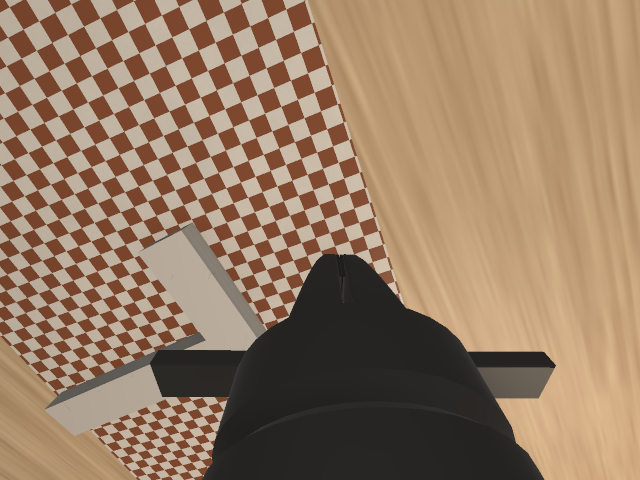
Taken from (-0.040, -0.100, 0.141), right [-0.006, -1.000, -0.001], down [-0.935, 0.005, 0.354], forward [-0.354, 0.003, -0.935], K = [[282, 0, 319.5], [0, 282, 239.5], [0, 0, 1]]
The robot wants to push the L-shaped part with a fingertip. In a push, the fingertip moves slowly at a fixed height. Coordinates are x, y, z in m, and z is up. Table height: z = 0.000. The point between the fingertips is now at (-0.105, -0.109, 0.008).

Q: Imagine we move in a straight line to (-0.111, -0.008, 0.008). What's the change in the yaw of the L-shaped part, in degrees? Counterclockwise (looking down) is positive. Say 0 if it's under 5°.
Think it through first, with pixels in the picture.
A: The push goes from (338, 266) to (149, 276).
In the picture, it goes mostly left.
The center of mass is at (168, 352).
The push's line passes above the center of mass.
Pushing left, above the center of mass, turns it counterclockwise.
Answer: 26
